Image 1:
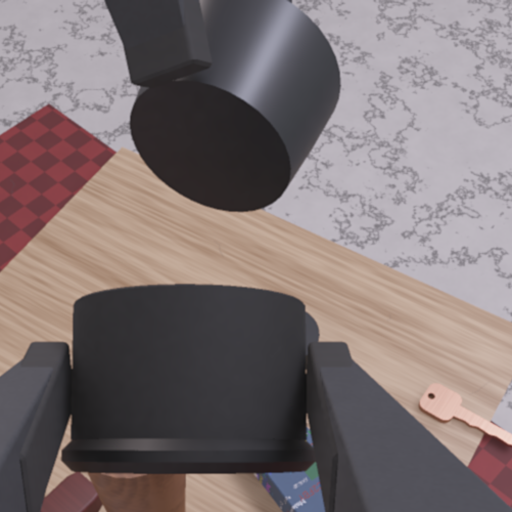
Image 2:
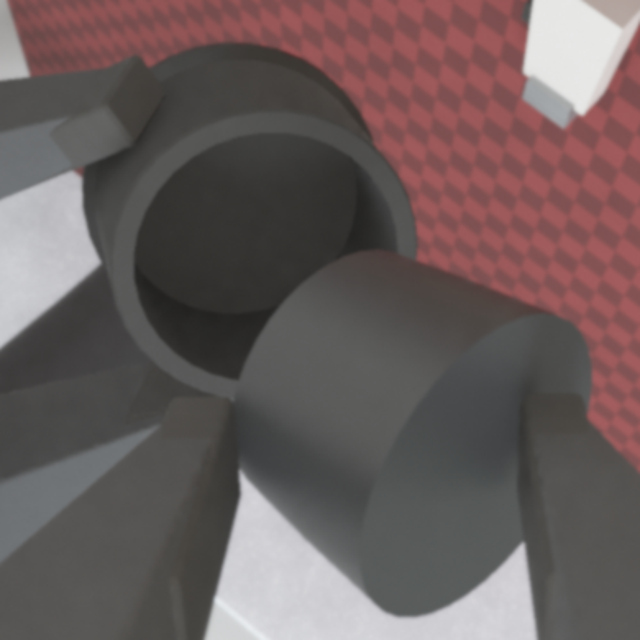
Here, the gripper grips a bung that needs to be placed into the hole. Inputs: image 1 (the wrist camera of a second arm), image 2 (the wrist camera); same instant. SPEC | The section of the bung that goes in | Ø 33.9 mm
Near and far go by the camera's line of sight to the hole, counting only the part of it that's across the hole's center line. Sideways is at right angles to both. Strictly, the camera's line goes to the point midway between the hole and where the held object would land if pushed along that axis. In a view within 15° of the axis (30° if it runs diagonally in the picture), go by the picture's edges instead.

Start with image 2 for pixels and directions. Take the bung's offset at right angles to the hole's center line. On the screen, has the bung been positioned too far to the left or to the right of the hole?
It has been positioned too far to the right.
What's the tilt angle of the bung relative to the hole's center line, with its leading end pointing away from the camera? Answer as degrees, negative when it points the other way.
-18.9
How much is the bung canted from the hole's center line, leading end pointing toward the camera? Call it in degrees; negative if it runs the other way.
18.9
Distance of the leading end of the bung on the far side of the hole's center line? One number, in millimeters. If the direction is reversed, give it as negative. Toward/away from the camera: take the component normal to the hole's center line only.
3.1
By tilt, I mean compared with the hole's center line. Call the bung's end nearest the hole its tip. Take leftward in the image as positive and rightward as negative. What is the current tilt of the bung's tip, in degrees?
24.3°
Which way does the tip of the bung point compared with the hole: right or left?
Left
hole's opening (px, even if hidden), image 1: (190, 306)
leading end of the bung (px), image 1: (208, 151)
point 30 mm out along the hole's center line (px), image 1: (190, 141)
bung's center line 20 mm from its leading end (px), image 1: (246, 77)
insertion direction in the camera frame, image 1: [0.00, 1.00, -0.10]
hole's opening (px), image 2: (269, 263)
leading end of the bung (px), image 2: (337, 377)
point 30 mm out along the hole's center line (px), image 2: (320, 367)
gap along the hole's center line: 28.3 mm
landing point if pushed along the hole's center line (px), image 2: (287, 278)
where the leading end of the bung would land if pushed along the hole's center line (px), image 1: (208, 307)
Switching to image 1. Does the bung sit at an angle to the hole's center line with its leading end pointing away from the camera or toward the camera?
toward
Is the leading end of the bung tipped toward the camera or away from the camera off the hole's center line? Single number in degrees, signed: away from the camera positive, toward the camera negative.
-22.4
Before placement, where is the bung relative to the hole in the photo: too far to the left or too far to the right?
It's too far to the right.
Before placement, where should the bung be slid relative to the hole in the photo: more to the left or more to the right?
It should be slid more to the left.
